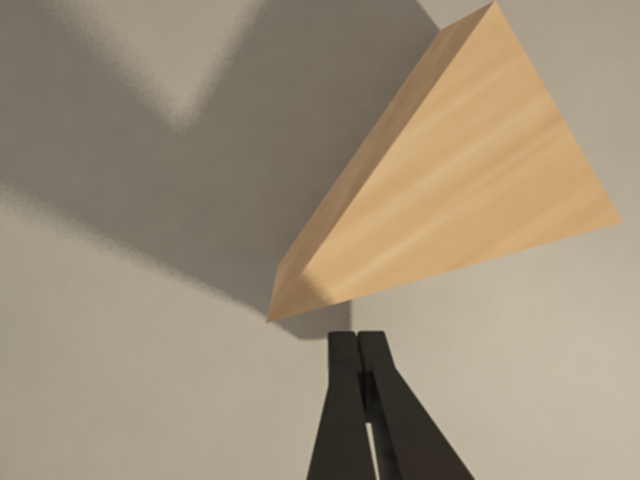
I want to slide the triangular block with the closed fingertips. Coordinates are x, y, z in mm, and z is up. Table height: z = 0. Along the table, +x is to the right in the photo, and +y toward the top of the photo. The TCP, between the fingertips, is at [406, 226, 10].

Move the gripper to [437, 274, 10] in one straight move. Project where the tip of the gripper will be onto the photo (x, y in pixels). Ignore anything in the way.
[491, 171]

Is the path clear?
No
